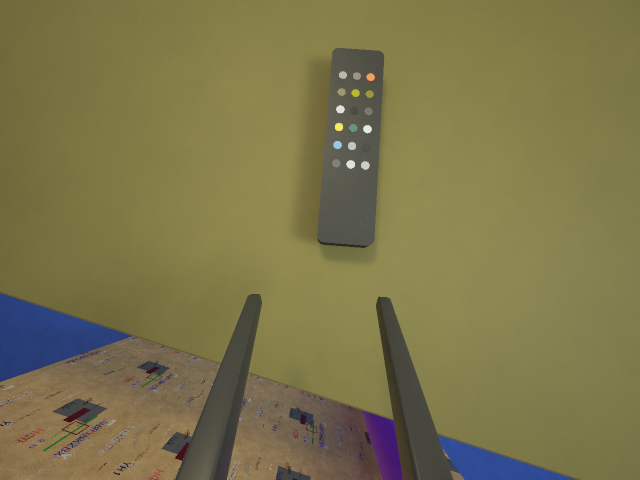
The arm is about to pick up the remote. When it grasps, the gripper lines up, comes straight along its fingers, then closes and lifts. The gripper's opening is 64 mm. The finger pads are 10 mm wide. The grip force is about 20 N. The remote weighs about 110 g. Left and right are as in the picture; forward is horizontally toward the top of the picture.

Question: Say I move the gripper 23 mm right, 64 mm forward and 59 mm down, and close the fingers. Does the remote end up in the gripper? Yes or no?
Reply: Yes

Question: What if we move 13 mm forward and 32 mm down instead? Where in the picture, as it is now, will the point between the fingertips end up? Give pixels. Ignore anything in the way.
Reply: [319, 274]

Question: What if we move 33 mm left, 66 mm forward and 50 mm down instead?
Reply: [277, 205]

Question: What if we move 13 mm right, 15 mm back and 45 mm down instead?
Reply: [336, 314]

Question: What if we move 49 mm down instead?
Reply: [319, 292]
